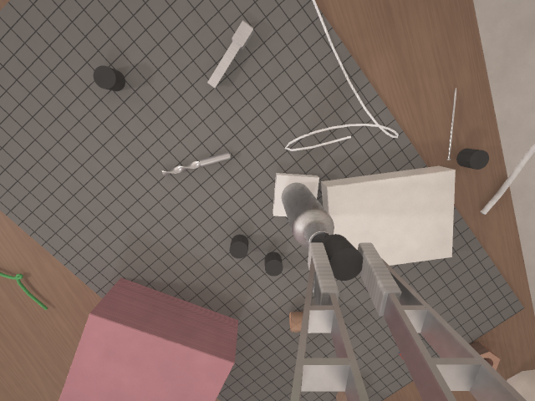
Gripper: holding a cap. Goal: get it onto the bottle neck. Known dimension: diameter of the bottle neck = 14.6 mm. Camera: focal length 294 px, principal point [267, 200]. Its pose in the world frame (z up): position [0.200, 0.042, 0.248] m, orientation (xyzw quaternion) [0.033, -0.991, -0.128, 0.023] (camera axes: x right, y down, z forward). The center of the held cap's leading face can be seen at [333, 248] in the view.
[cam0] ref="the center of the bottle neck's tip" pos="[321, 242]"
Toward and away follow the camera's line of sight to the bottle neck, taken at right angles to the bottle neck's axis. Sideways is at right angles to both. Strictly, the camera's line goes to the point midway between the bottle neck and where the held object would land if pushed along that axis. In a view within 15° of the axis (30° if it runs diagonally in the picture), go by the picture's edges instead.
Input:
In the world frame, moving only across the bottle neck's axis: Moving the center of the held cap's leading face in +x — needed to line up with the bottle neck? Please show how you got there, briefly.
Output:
Move right ≈ -4.6 mm, along [-0.82, -0.57, 0.00]
Move away from the camera ≈ -2.5 mm, along [-0.57, 0.82, 0.00]
x: -4.6 × -0.82 + -2.5 × -0.57 = 5.2 mm
Final answer: yes
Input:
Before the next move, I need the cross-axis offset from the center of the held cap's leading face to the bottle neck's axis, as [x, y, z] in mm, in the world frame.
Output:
[5.2, 0.6, 0.0]
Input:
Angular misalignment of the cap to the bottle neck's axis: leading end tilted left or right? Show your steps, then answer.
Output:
Leading end at [333, 248]
10 mm back along its center line: [340, 256]
If it were straight, that would be at [338, 256]
The difference has a component of 1.3 px right
At about 1.89 px/mm, that's 1.3 / 1.89 = 0.7 mm
Its rear end leans asin(0.7 / 10) = 4° that way, so its leading end points left
Final answer: left
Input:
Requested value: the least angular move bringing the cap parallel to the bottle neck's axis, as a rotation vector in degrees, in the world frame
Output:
[0, 5, 0]
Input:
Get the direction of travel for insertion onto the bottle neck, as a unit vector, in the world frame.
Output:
[0.00, 0.00, -1.00]
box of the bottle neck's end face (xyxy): [308, 231, 333, 254]
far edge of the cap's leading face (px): [340, 261]
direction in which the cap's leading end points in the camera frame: [-0.12, -0.26, 0.96]
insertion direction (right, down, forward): [-0.04, -0.25, 0.97]
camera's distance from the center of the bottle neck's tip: 17.9 cm
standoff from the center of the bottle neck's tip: 9.2 mm
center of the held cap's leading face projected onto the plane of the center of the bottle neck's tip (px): [329, 242]
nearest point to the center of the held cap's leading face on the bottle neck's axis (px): [324, 249]
